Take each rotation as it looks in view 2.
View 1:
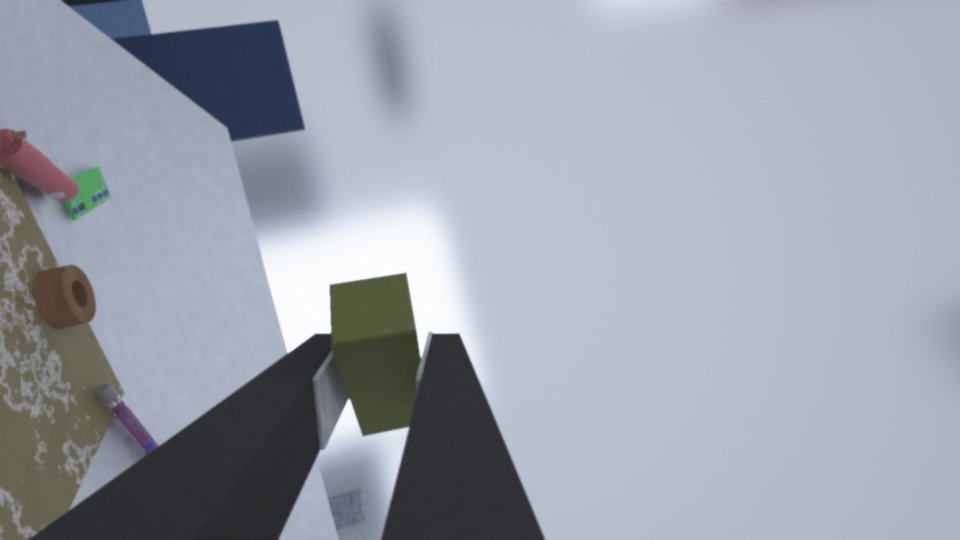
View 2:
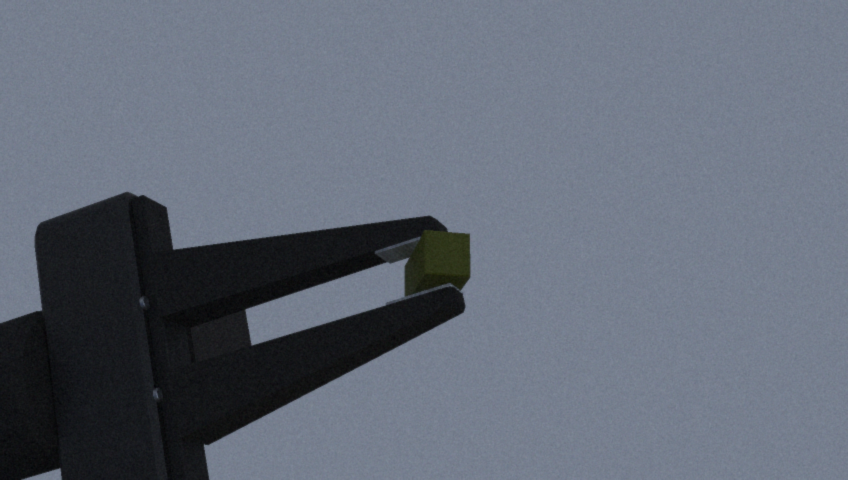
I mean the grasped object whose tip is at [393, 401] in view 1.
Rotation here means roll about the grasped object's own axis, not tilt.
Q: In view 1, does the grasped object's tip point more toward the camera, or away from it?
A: Away
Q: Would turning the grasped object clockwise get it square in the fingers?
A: No
